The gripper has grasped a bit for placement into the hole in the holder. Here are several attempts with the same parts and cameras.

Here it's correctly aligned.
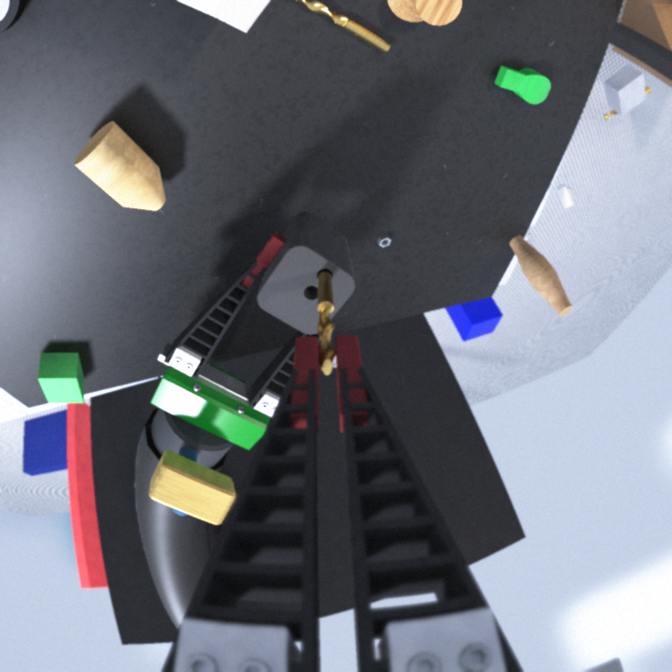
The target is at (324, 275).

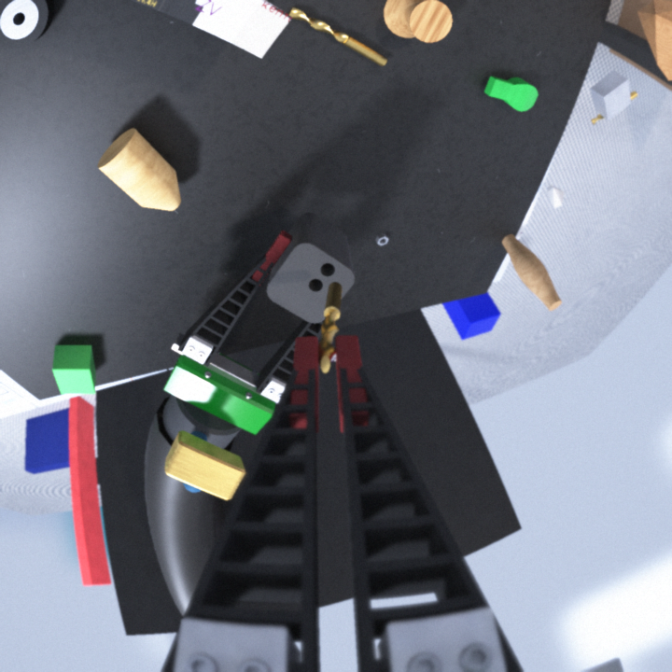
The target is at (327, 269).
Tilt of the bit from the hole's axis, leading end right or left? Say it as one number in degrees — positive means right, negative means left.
4
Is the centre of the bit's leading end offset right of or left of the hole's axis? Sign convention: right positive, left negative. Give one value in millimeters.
3.3
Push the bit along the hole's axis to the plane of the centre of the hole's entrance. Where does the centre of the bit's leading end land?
(333, 268)
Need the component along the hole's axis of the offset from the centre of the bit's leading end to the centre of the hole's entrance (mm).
23.7 mm

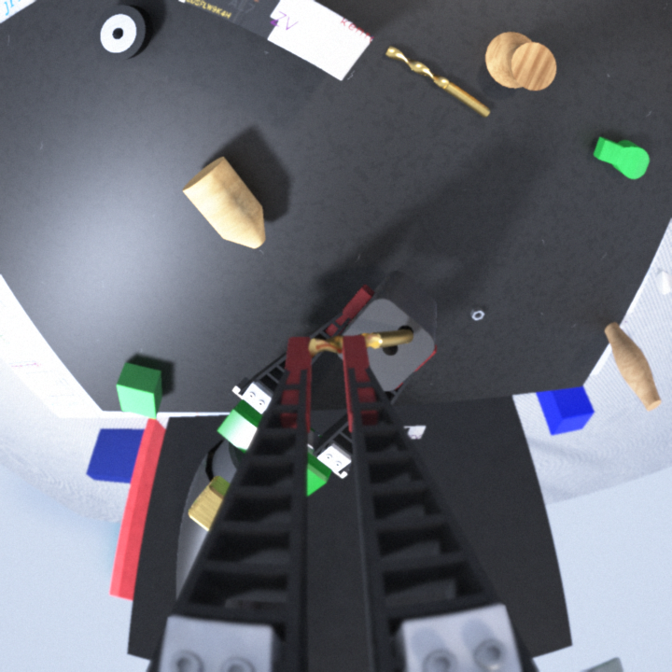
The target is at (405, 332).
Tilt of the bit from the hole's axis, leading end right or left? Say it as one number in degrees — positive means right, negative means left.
25
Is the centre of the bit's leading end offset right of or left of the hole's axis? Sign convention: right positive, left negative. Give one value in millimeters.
1.5
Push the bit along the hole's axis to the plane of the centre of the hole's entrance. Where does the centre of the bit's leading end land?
(408, 334)
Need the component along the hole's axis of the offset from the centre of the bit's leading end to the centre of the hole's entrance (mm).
1.9 mm

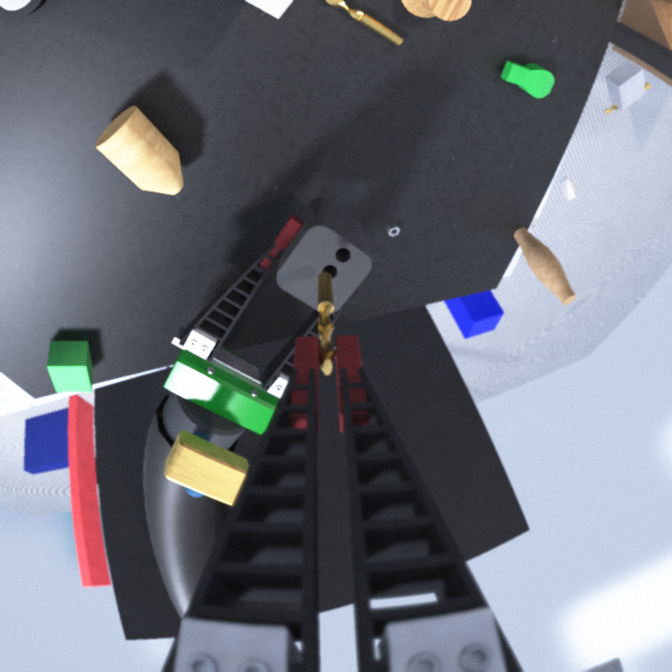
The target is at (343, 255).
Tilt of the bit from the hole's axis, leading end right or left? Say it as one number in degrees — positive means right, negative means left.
0
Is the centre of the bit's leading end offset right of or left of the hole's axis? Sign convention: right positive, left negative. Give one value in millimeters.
-9.6
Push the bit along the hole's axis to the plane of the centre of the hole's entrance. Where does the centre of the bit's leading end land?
(324, 267)
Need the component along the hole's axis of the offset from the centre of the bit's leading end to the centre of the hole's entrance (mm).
11.9 mm
